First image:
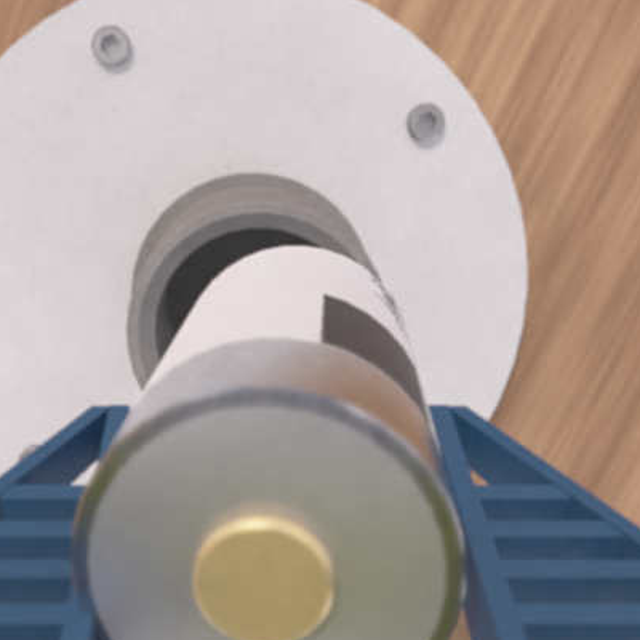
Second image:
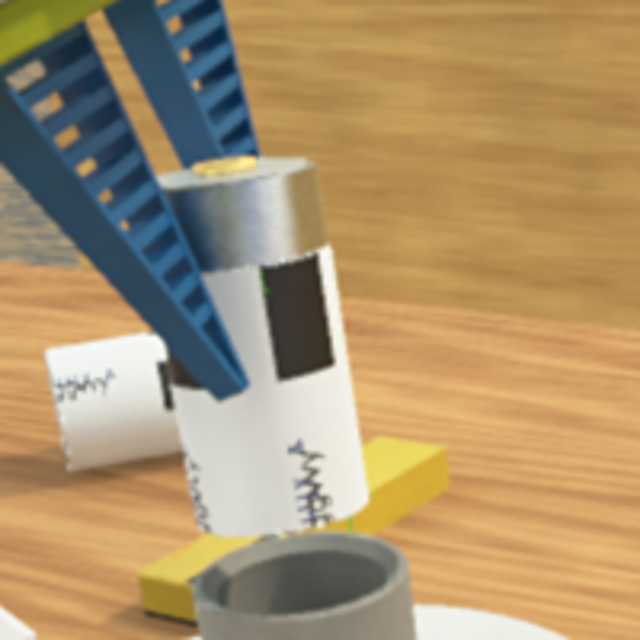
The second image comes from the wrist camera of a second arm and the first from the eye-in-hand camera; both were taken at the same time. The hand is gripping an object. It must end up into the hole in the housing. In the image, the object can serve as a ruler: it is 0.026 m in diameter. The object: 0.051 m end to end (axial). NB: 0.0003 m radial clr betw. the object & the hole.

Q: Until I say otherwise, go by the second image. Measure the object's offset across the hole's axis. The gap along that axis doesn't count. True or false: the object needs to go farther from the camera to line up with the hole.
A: True

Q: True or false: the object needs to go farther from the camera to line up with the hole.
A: True

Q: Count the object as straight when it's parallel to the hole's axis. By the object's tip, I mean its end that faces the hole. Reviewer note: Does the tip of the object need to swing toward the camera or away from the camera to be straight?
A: The tip needs to swing 7.3° away from the camera.

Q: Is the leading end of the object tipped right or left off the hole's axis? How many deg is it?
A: Right, 1.1°
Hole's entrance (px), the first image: (259, 335)
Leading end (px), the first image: (295, 358)
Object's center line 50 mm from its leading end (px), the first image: (263, 577)
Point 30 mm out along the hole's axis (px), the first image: (270, 400)
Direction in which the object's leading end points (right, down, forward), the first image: [0.10, -0.33, 0.94]
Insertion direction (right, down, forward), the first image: [-0.02, -0.28, 0.96]
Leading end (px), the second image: (282, 512)
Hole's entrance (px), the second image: (300, 573)
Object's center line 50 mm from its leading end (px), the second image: (225, 171)
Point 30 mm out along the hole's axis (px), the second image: (273, 386)
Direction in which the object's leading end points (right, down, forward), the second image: [0.12, 0.92, 0.38]
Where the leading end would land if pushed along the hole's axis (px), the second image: (293, 583)
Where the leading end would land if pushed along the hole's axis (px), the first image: (289, 336)

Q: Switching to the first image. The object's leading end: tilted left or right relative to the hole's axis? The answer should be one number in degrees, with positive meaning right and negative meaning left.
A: 6.6
